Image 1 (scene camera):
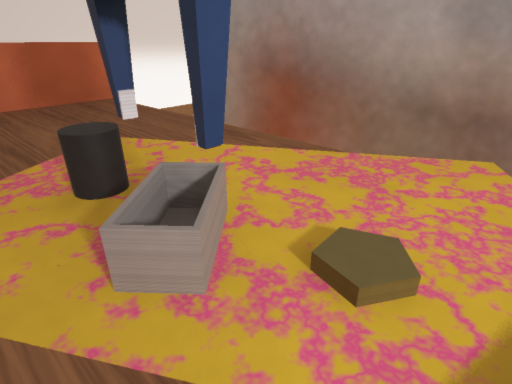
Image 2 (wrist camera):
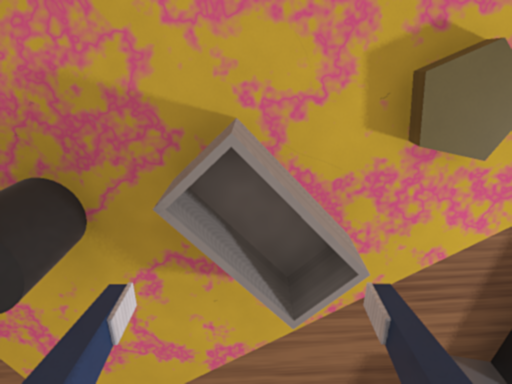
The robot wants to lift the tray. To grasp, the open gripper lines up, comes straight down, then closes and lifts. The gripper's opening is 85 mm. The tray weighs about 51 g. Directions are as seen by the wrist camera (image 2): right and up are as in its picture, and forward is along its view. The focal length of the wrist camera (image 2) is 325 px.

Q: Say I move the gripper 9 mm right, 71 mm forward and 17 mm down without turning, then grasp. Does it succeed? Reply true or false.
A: false

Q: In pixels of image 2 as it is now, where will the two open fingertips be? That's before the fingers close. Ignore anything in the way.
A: (194, 285) and (339, 285)

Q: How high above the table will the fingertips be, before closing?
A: 17 mm

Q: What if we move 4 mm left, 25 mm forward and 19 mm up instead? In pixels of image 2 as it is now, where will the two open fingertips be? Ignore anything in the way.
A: (147, 234) and (338, 233)
